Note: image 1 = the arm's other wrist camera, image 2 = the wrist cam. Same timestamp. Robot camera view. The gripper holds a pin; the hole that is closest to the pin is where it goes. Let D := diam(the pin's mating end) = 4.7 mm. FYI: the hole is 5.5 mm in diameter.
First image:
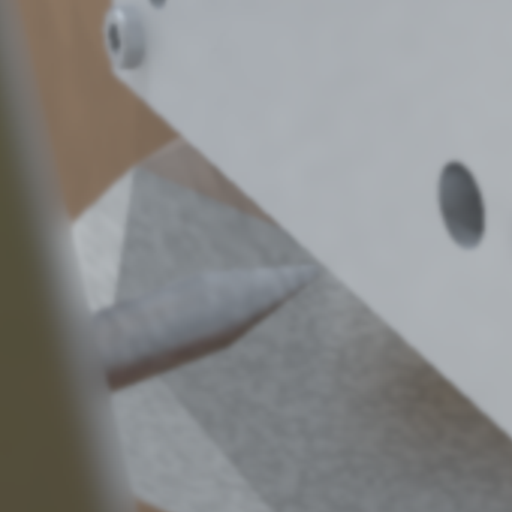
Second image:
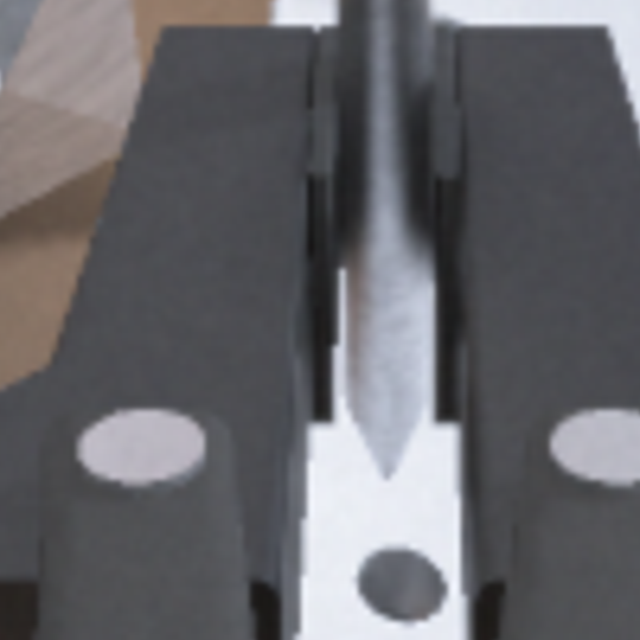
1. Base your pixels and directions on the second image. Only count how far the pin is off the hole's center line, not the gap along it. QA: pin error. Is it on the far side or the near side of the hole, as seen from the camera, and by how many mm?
Near side, 0.7 mm

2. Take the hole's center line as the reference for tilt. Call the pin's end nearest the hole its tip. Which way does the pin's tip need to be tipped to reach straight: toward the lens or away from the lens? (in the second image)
Toward the lens, by 5°.

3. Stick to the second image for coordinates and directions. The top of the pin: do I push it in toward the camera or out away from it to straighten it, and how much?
Out away from the camera, 5 degrees

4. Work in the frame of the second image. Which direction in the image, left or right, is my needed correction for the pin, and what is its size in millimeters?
Right, 2.6 mm

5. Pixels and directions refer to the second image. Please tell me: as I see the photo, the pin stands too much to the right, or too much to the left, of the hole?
Too much to the left

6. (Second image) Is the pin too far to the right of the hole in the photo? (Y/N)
N

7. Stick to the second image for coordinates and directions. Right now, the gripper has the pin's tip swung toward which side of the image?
Right
